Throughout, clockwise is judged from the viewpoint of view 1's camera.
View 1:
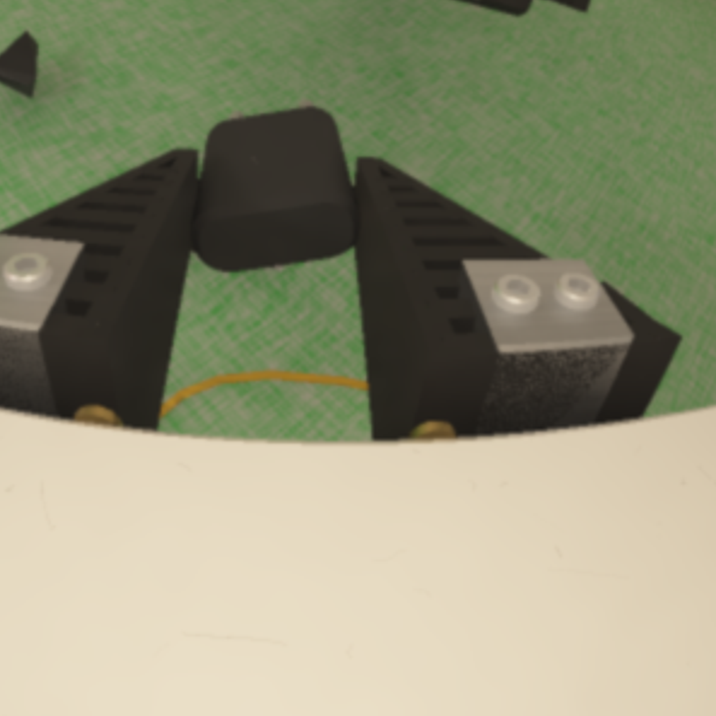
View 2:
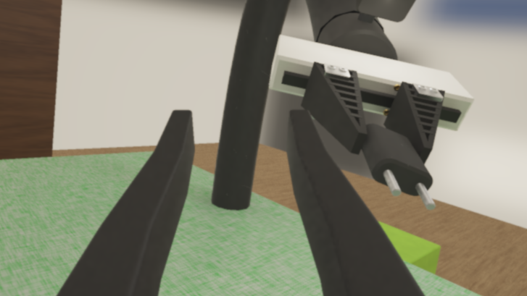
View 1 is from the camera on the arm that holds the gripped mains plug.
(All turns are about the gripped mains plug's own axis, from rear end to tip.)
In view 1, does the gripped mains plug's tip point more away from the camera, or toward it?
Away
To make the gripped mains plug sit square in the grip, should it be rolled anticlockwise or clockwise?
Clockwise
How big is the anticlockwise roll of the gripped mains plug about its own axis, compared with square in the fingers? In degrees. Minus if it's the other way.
12
